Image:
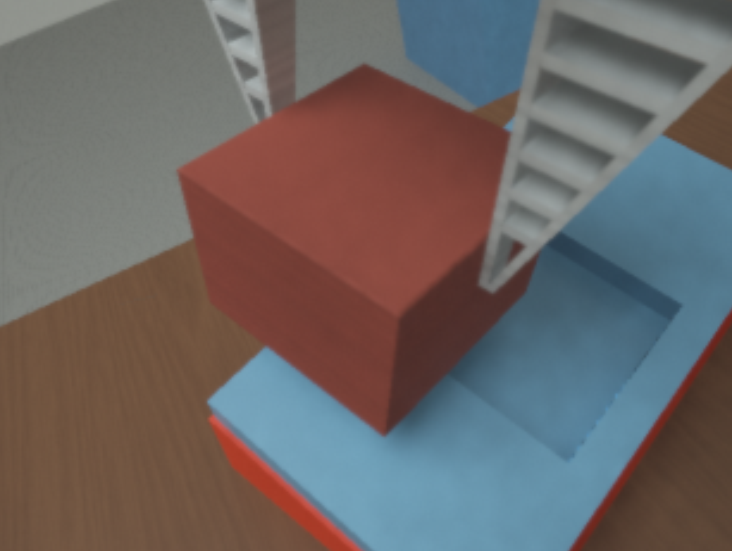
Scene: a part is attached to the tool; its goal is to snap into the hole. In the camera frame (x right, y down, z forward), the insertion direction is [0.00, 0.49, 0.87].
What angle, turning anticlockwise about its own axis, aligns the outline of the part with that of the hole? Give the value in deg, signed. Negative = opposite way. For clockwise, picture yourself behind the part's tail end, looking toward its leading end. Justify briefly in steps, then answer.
Across its leading end, its midline runs from [290, 246] to [461, 359]
Matched to the hole, that would run from [290, 246] to [461, 359]
So it's rolled about 0°
Answer: 0
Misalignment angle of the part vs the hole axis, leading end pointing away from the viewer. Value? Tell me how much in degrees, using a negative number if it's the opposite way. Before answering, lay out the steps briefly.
If it were straight, the part would be seen about 33° from end-on
It's seen about 42° from end-on
Its tail end leans 42 - 33 = 9° away from the viewer, so its leading end points toward the viewer
Answer: -9
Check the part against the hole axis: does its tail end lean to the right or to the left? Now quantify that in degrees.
2° left
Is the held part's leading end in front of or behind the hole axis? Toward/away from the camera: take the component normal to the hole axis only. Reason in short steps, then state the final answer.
Leading end at [369, 299], hole at [531, 313]
Gap along the axis ≈ 6.9 mm
Pushed straight in, it lands at [369, 313]
Its miss has a component of 39.9 px toward the viewer
Scale that way ≈ 3.2 px/mm
Offset = 39.9 / 3.2 = 12.5 mm
Answer: In front
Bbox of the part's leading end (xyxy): [210, 197, 525, 439]
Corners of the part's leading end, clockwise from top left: [210, 304], [359, 197], [525, 293], [384, 439]
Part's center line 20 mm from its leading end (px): [373, 240]
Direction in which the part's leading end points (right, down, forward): [-0.02, 0.61, 0.79]
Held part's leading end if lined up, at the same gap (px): [538, 299]
